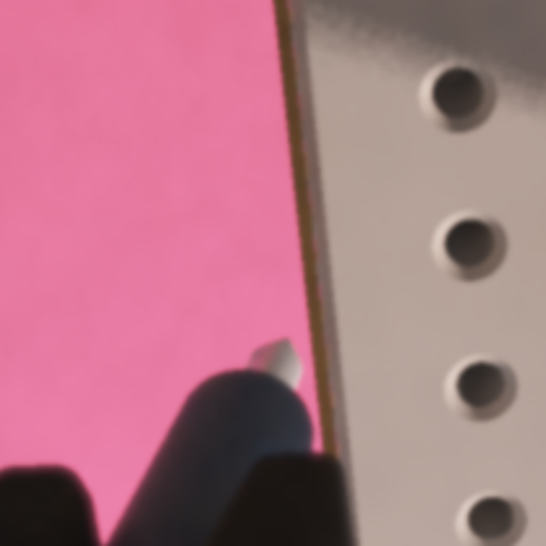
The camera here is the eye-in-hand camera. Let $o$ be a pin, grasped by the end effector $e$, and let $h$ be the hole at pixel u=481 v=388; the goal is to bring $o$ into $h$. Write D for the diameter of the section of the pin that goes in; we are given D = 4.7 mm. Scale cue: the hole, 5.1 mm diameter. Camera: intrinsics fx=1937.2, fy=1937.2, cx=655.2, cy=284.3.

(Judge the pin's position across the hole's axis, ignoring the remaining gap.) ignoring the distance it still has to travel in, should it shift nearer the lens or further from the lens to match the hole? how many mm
further from the lens, 13.2 mm
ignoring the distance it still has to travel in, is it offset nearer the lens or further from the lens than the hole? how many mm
nearer the lens, 13.2 mm
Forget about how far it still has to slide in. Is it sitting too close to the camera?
Yes
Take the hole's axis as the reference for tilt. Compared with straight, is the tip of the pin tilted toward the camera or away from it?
The tip is tilted 4° away from the camera.
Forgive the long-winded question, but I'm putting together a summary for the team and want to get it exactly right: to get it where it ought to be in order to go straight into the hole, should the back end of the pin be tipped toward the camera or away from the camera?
Away
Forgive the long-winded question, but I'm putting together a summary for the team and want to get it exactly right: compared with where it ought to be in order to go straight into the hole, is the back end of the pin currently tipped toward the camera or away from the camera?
Toward
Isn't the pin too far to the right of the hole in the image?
No
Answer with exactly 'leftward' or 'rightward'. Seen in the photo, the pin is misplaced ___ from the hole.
leftward
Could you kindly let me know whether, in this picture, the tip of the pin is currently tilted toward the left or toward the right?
The tip is tilted toward the right.
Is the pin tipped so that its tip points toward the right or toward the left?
Its tip points toward the right.
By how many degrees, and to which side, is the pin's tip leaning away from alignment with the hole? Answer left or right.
9 degrees, right
